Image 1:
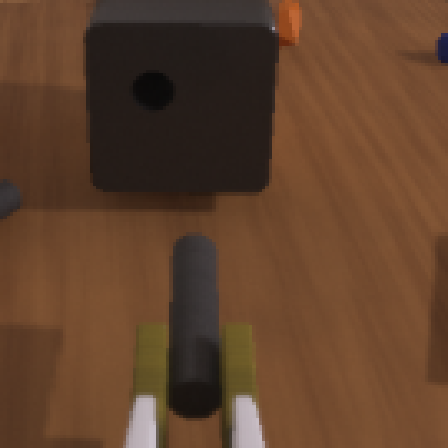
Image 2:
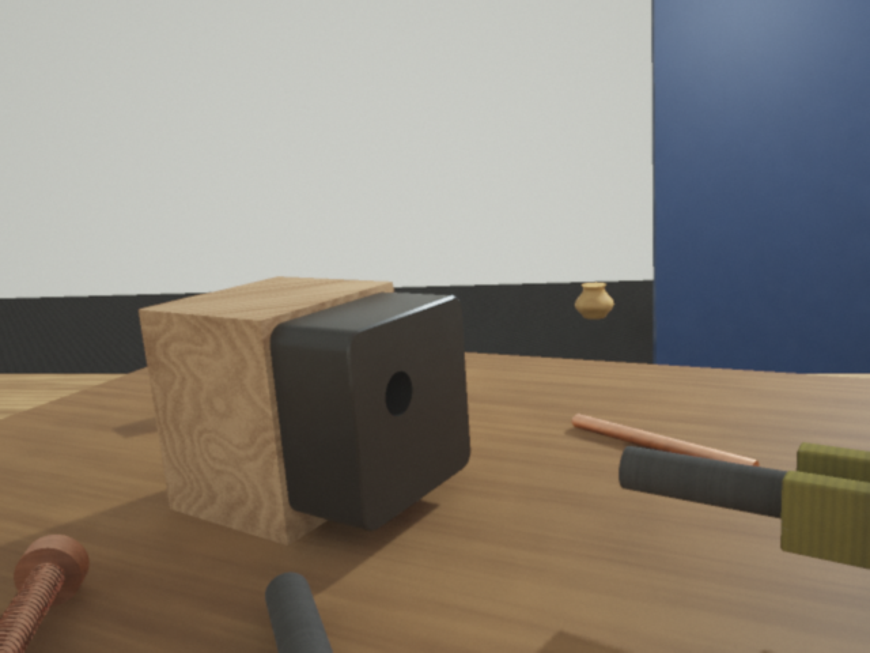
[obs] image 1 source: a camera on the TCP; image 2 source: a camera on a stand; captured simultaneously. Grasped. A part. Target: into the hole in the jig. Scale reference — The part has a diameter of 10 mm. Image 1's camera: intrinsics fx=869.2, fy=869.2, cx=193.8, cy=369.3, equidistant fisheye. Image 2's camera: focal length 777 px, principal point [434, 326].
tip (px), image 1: [194, 252]
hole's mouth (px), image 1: [152, 91]
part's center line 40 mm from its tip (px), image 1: [194, 371]
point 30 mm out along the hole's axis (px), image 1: [147, 140]
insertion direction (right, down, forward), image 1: [0.00, -0.67, 0.75]
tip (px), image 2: [626, 467]
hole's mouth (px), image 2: [399, 393]
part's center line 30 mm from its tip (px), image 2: [762, 491]
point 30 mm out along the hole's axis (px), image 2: [501, 408]
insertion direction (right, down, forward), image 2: [-0.83, -0.07, 0.55]
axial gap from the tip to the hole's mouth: 56.2 mm
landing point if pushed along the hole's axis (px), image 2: [427, 432]
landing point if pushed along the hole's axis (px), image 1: [194, 139]
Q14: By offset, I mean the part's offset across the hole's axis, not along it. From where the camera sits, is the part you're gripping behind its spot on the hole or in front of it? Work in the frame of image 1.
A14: Behind
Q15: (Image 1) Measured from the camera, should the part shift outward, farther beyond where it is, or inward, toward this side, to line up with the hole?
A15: Inward
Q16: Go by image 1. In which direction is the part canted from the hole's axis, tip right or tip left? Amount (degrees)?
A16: 0.0 degrees
